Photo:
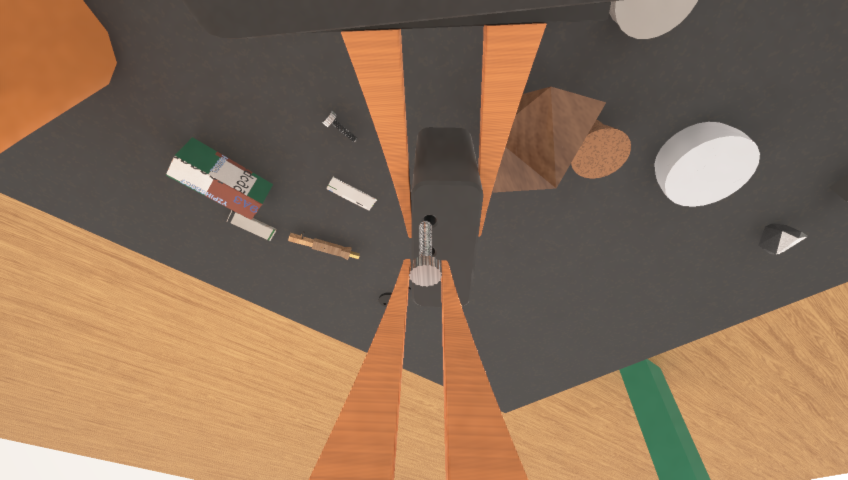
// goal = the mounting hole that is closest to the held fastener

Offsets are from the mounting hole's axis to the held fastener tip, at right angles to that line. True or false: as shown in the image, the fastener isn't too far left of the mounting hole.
False
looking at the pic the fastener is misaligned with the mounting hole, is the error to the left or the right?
to the left
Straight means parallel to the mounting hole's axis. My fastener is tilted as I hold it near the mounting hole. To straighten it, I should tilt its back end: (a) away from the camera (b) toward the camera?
b
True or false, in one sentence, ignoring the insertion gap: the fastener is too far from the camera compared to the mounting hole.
False, it is not too far from the camera.
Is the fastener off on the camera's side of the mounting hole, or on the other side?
the camera's side
